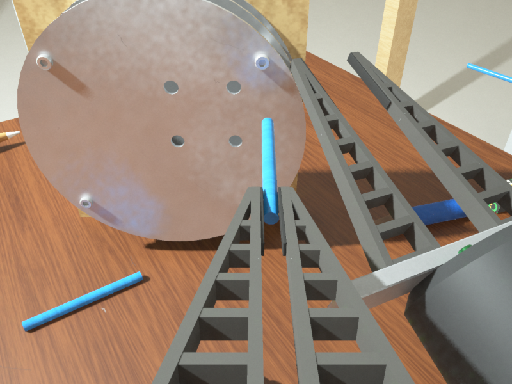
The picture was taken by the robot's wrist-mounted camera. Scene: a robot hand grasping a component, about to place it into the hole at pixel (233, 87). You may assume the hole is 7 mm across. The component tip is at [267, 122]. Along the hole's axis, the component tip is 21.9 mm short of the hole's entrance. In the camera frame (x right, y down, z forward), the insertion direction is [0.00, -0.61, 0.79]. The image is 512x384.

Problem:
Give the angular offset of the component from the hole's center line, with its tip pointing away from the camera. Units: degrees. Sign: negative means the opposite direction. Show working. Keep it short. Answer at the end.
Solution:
If it were straight, the component would be seen about 29° from end-on
It's seen about 29° from end-on
Its back end leans 29 - 29 = 0°
Answer: 0
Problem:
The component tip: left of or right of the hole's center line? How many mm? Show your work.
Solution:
Tip at [267, 122], hole at [233, 87]
Gap along the axis ≈ 21.9 mm
Pushed straight in, it lands at [266, 100]
Its miss has a component of 33.4 px right
Scale that way ≈ 2.1 px/mm
Offset = 33.4 / 2.1 = 15.9 mm
Answer: right, 15.9 mm
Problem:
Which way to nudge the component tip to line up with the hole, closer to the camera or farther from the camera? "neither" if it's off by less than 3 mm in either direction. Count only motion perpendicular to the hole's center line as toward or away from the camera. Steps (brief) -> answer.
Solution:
Tip at [267, 122], hole at [233, 87]
Gap along the axis ≈ 21.9 mm
Pushed straight in, it lands at [266, 100]
Its miss has a component of 12.2 px farther from the camera
Scale that way ≈ 1.93 px/mm
Offset = 12.2 / 1.93 = 6.3 mm
Answer: closer
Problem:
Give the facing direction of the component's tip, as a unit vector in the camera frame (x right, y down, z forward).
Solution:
[0.00, -0.61, 0.79]
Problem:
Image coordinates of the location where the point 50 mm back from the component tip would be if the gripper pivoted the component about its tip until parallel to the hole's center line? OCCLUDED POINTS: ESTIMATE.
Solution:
[270, 192]
